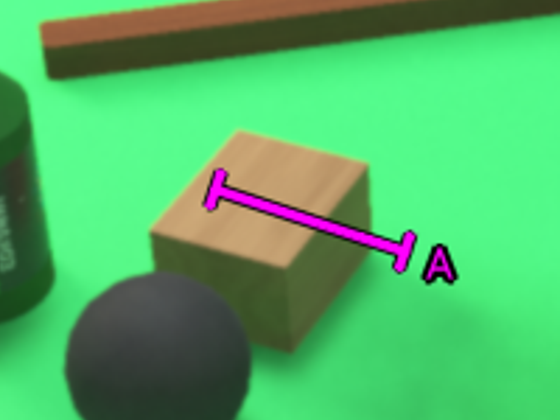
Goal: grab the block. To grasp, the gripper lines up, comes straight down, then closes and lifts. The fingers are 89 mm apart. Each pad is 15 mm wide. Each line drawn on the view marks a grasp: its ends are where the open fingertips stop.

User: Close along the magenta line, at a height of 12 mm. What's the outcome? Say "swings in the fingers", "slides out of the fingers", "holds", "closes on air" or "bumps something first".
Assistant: holds
